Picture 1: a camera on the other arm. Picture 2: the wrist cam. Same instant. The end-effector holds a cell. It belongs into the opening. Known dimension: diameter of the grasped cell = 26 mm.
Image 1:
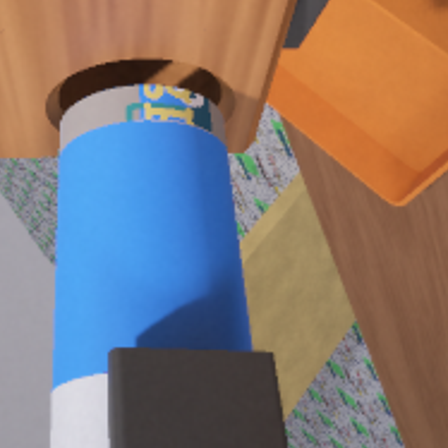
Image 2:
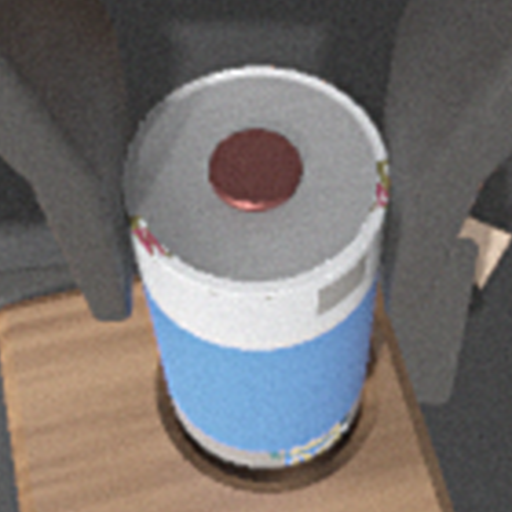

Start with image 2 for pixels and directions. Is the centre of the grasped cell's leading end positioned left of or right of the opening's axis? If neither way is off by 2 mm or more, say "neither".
neither
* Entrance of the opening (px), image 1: [140, 109]
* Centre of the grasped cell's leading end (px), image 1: [141, 126]
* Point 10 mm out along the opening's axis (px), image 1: [142, 167]
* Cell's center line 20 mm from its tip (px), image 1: [147, 252]
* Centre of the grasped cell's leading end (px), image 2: [266, 372]
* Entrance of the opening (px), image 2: [268, 381]
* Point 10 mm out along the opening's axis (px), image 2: [268, 351]
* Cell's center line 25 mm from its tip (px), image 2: [261, 288]
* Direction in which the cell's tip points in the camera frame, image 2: [0.02, 0.53, 0.85]
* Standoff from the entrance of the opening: 3.1 mm
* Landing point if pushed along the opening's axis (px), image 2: [266, 381]
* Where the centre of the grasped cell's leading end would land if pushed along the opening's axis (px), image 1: [140, 108]
